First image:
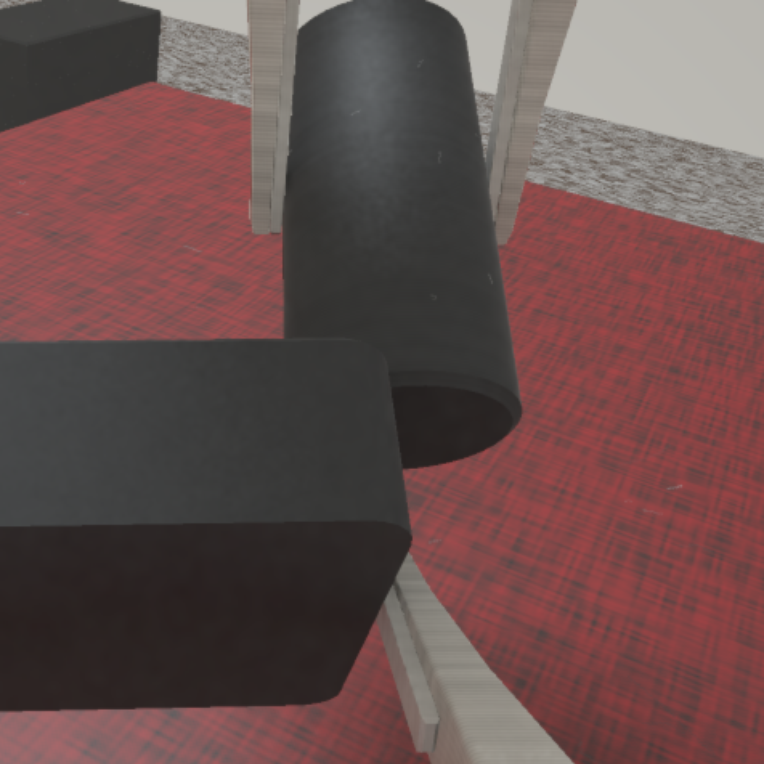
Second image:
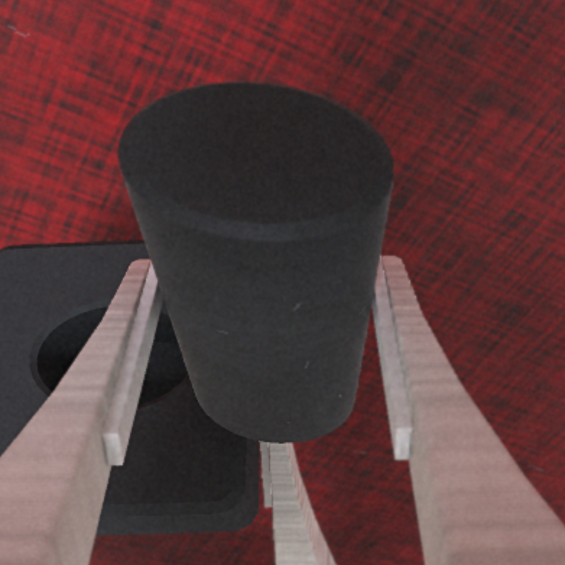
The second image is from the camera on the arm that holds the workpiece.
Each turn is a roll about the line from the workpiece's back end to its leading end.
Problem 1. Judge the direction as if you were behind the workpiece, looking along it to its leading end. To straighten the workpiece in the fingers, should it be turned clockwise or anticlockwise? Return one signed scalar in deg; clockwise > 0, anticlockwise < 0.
-9.3
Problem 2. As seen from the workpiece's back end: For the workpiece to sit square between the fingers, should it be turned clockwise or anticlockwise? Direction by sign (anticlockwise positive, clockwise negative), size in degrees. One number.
9.3
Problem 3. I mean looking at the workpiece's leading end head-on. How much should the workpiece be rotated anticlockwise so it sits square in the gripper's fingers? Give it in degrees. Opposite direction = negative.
-9.3
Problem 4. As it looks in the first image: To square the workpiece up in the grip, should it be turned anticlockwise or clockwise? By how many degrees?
Clockwise, 9.3 degrees
